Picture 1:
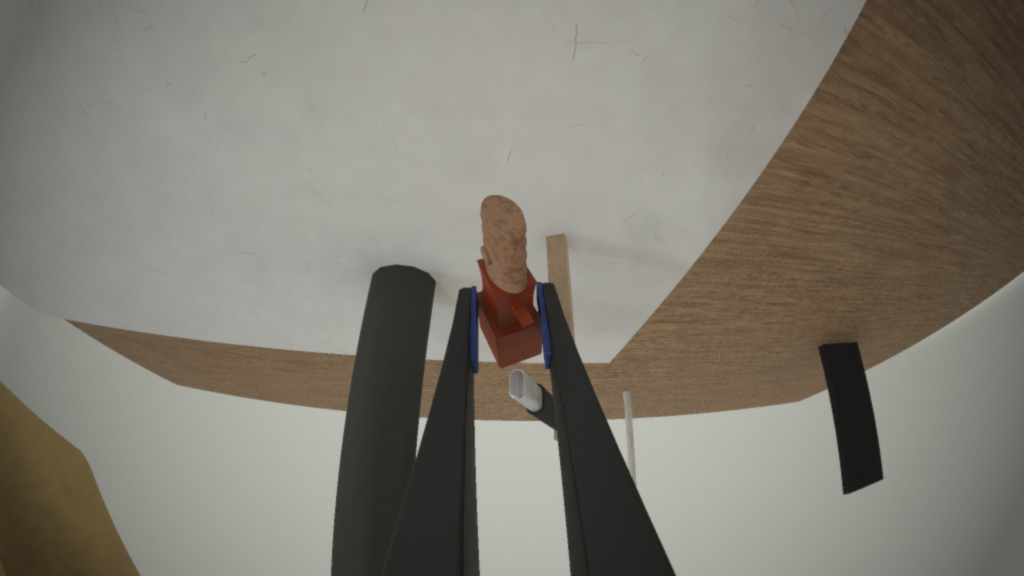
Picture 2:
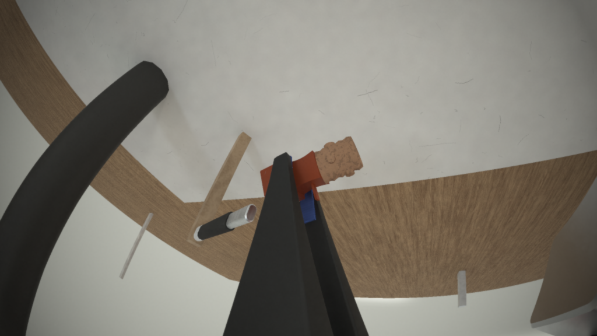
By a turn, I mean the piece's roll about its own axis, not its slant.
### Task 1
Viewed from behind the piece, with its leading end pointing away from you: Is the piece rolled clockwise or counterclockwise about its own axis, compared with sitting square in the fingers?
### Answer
Counterclockwise
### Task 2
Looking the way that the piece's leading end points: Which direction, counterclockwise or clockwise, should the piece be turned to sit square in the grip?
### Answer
Clockwise
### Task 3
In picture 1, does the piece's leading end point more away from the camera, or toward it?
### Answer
Away
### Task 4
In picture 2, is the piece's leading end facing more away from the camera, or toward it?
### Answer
Away
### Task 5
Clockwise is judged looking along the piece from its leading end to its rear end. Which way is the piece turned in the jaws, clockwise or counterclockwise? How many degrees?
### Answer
19 degrees clockwise
